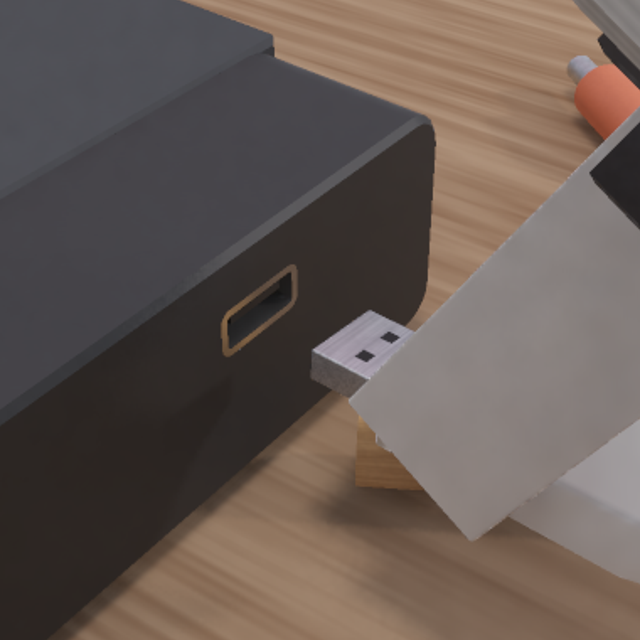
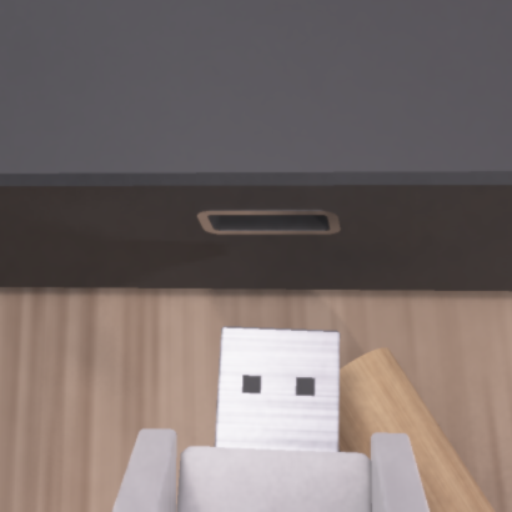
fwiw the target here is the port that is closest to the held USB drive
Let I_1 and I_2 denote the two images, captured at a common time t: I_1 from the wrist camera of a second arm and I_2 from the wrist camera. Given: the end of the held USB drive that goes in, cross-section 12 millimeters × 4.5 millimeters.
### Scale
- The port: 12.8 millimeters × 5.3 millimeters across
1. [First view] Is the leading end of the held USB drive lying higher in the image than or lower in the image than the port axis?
higher
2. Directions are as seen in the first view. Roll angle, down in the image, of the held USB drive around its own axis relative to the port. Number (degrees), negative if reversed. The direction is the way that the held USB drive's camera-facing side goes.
-6
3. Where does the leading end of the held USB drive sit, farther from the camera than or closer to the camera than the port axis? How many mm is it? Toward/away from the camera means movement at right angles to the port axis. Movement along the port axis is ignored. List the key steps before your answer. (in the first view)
The first view: tip at [339, 342], port at [260, 309]
The second view: tip at [280, 333], port at [269, 222]
Let g be the gap along the axis, d the offset away from the first view's camera, and s the offset downward in the first view
s ≈ -0.9 mm
In the first view it looks 10.8 mm out along the axis: 0.86 g + 0.52 d = 10.8
In the second view it looks 1.7 mm across the axis (right is positive): 0.77 d - 0.64 s = 1.7
Solving: g = 11.7 mm, d = 1.5 mm
Answer: farther, 1.5 mm
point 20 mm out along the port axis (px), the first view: [385, 374]
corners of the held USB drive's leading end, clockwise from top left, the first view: [311, 349], [369, 308], [366, 337], [308, 378]
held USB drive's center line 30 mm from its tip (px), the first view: [548, 448]
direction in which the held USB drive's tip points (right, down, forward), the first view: [-0.78, -0.37, 0.50]
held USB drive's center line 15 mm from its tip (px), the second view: [275, 488]
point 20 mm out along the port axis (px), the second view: [260, 415]
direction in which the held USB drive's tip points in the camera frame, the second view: [0.04, -0.88, 0.48]
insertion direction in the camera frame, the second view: [0.04, -0.88, 0.47]
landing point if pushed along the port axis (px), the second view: [284, 223]
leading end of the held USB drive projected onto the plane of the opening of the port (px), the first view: [268, 306]
